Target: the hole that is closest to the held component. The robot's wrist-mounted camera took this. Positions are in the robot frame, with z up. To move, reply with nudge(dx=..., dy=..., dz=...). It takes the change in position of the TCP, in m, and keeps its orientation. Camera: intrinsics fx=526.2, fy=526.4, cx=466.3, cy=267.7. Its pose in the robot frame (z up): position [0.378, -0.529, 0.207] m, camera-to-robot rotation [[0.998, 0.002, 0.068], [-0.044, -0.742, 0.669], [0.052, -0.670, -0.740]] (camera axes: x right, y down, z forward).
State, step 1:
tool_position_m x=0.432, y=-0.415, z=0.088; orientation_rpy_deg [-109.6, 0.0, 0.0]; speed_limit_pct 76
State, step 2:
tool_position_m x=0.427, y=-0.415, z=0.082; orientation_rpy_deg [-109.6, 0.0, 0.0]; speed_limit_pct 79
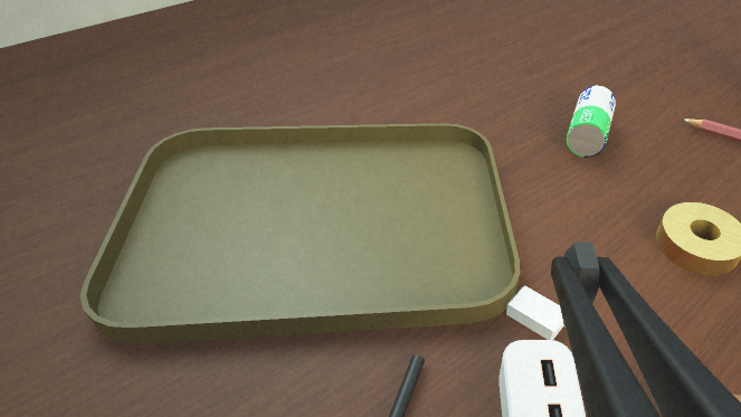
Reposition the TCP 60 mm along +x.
nudge(dx=0.060, dy=0.000, dz=0.000)
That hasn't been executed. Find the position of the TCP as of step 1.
x=0.432, y=-0.415, z=0.088
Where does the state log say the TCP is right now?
x=0.427, y=-0.415, z=0.082
